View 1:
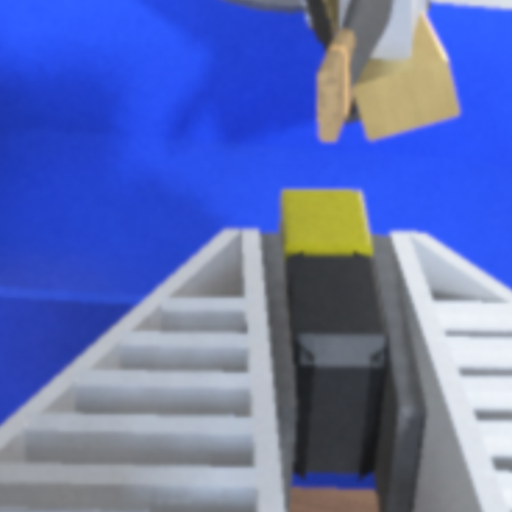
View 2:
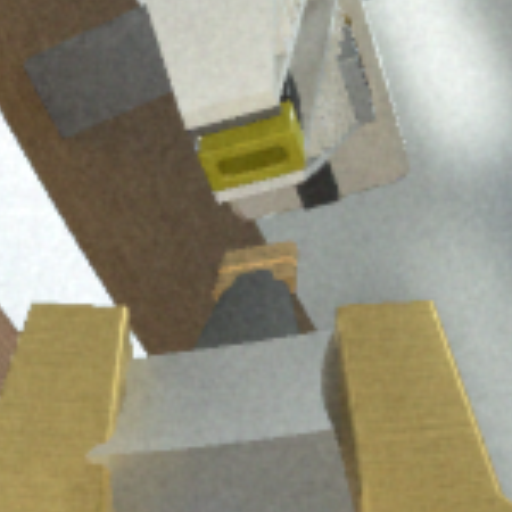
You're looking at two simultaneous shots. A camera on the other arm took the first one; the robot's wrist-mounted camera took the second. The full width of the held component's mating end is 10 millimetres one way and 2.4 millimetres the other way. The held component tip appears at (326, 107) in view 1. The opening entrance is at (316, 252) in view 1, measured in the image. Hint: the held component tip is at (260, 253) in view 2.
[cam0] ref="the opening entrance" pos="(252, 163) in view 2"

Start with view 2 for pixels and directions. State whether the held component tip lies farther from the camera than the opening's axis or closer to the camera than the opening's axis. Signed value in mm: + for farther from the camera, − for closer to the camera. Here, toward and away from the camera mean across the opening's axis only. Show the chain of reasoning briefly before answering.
View 2: tip at (260, 253), opening at (252, 163)
View 1: tip at (326, 107), opening at (316, 252)
Let g be the gap along the axis, d the offset away from view 2's camera, and s the offset to the right in view 2
s ≈ 1.0 mm
In view 2 it looks 12.2 mm out along the axis: 0.57 g + 0.82 d = 12.2
In view 1 it looks 3.3 mm across the axis (right is positive): -0.99 d - 0.14 s = 3.3
Solving: g = 26.4 mm, d = -3.5 mm
Answer: -3.5

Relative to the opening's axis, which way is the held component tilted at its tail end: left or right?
left

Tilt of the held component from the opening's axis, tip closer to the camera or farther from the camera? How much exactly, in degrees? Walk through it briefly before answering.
If it were straight, the held component would be seen about 40° from end-on
It's seen about 25° from end-on
Its tail end leans 40 - 25 = 15° closer to the camera, so its tip points farther from the camera
Answer: 15° farther

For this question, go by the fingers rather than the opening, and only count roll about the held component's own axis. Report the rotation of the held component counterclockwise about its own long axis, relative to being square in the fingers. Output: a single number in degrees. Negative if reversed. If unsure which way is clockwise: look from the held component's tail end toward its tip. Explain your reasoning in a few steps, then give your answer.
Across its tip, its midline runs from (225, 259) to (296, 247)
Square in the fingers, that would run from (224, 252) to (296, 254)
So it's rolled about 13° counterclockwise
Answer: 13

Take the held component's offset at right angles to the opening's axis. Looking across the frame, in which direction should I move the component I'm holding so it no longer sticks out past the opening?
To the left.

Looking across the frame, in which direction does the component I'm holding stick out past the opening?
To the right.
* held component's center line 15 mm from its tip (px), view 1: (350, 52)
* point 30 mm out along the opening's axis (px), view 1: (299, 106)
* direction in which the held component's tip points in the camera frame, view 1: [-0.29, 0.48, -0.83]
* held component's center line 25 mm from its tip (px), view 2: (245, 346)
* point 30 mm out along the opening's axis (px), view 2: (253, 290)
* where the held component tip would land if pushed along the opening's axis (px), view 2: (258, 145)
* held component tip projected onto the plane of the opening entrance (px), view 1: (347, 236)
